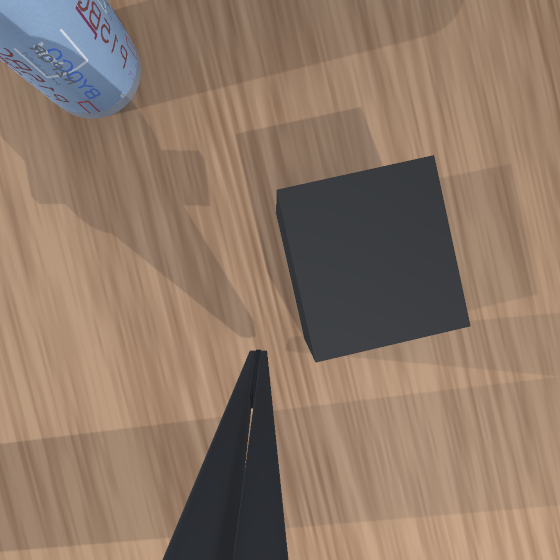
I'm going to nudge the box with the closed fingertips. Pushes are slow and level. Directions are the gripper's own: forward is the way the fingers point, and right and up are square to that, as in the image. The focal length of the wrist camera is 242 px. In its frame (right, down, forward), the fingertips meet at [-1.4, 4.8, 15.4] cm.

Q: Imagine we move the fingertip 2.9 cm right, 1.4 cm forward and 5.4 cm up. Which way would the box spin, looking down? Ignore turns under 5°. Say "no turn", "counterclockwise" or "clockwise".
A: clockwise
